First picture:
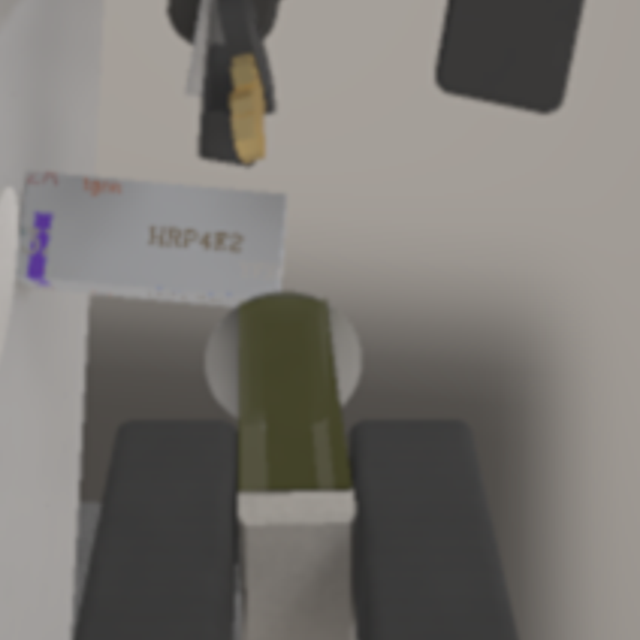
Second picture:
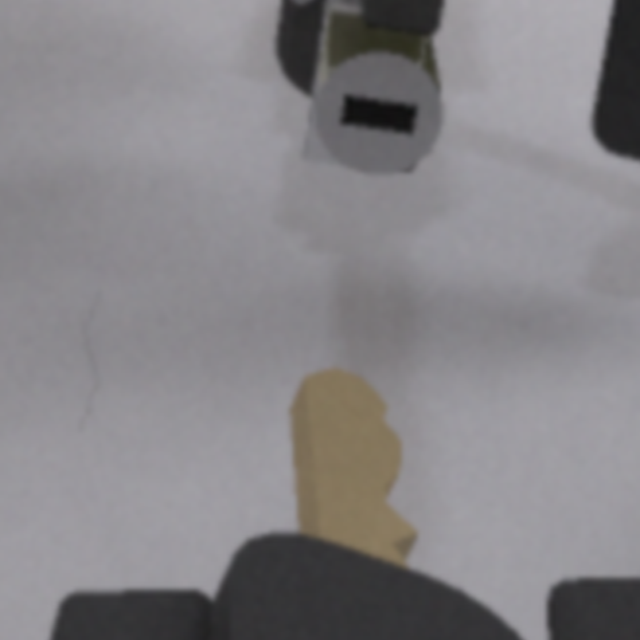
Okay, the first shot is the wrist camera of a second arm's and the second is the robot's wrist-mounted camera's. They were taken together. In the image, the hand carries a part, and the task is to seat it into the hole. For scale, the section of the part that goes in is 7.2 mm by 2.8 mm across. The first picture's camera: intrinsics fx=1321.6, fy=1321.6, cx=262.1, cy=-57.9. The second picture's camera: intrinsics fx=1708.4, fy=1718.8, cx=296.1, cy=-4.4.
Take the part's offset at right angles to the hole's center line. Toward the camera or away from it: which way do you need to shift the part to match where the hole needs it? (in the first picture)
Toward

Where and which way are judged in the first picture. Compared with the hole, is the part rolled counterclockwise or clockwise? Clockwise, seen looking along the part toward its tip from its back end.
clockwise

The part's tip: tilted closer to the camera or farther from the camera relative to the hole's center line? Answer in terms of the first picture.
farther

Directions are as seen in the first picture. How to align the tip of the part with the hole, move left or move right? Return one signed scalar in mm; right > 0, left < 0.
+2.6

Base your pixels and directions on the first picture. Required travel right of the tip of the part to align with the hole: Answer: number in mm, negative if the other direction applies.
+2.6

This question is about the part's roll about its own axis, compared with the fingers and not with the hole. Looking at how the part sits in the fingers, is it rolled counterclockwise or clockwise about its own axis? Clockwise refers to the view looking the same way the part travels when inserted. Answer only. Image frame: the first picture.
clockwise
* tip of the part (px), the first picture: [248, 147]
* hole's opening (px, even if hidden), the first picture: [283, 362]
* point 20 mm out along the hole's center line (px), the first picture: [276, 252]
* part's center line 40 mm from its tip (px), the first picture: [246, 30]
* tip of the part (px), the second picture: [341, 388]
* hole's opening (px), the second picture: [379, 114]
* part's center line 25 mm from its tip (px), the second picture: [369, 597]
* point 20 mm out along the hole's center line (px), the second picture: [383, 185]
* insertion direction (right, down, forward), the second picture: [0.03, -0.26, 0.97]
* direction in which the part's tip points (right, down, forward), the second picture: [-0.04, -0.26, 0.96]
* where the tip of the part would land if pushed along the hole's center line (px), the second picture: [341, 132]
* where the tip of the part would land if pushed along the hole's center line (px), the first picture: [254, 399]

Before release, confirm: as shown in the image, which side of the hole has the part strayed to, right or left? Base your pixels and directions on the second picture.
Left

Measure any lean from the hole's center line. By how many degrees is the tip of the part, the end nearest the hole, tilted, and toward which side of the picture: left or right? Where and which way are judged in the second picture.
4° to the left

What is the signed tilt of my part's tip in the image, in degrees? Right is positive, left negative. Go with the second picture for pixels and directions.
-4°
